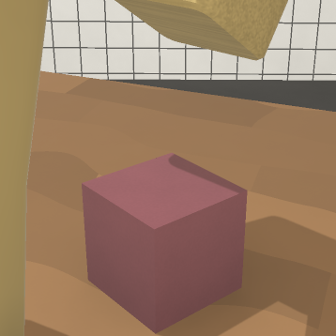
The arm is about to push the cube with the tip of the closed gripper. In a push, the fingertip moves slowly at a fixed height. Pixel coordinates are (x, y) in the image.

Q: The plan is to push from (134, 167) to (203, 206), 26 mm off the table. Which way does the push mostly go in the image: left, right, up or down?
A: right

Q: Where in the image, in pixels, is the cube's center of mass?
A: (164, 237)

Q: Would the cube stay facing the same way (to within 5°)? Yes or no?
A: No
